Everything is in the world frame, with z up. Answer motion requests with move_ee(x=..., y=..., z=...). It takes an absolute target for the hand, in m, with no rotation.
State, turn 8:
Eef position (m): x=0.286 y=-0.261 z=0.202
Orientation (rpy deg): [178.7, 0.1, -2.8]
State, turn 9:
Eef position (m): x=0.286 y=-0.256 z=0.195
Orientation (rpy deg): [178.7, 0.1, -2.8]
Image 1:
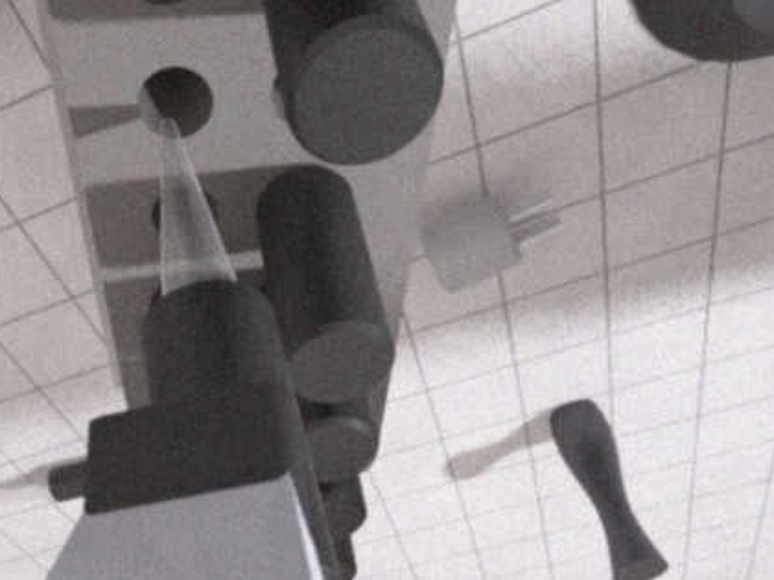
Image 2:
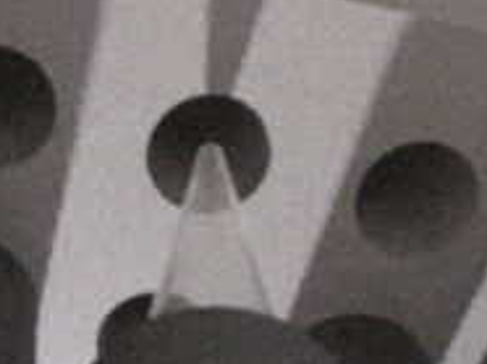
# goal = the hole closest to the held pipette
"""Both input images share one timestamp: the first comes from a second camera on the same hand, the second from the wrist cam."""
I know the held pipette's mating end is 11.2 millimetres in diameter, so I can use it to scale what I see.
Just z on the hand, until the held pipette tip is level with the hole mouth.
move_ee(x=0.286, y=-0.256, z=0.191)
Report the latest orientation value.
[178.7, 0.1, -2.8]
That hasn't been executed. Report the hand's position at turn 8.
x=0.286 y=-0.261 z=0.202
